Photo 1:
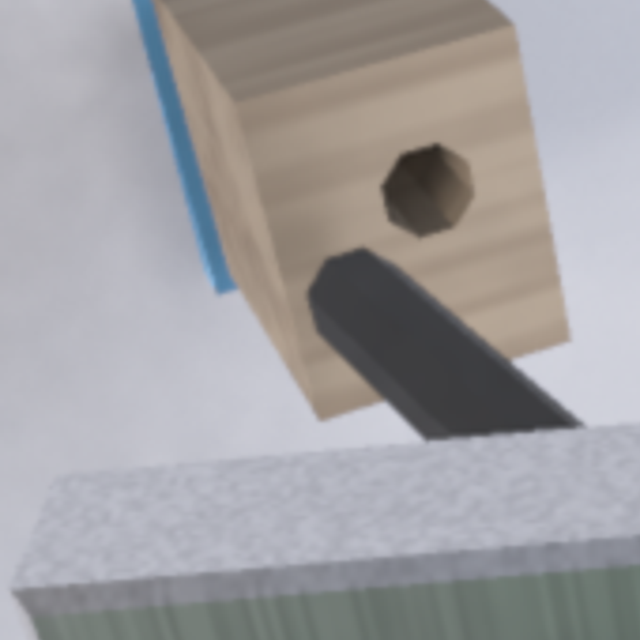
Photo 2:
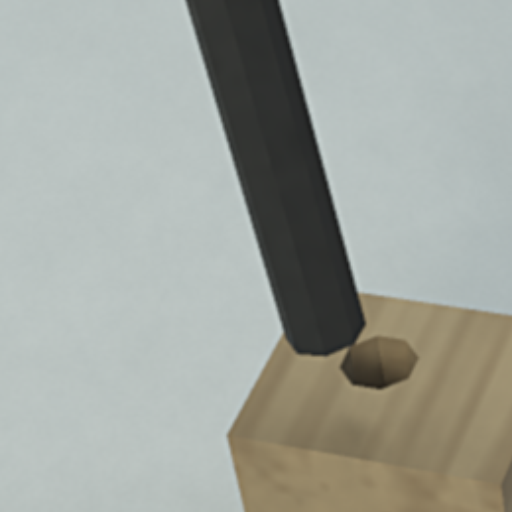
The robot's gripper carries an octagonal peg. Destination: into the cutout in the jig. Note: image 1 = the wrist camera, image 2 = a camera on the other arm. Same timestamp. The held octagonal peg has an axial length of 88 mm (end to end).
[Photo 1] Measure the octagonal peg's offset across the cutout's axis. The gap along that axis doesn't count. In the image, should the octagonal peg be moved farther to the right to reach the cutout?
Yes
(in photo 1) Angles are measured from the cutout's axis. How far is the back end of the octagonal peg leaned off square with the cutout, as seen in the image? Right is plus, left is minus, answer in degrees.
2°
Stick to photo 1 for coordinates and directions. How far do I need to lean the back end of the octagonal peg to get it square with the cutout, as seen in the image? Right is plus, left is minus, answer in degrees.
-2°
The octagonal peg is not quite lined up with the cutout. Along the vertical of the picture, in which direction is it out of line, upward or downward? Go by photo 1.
Downward
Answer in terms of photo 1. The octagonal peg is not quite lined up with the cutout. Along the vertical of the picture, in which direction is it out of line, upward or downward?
Downward
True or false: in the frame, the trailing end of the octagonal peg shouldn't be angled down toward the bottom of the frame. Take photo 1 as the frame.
False
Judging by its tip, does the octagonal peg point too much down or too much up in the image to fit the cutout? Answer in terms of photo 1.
down
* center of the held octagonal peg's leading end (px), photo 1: (355,297)
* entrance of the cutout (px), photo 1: (428,191)
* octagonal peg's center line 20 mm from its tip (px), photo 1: (434,370)
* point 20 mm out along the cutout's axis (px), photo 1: (501,278)
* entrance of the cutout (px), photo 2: (378,362)
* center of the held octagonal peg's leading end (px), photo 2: (326,332)
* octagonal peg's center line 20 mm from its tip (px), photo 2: (282,179)
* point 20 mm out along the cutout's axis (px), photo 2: (357,229)
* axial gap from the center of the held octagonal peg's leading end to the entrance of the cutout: 15.2 mm
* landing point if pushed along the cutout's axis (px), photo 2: (344,432)
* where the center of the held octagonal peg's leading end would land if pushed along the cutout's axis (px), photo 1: (307,228)
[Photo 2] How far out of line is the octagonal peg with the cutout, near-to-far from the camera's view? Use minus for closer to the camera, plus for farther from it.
-10.4 mm
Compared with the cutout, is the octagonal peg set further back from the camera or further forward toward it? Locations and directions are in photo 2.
Further forward
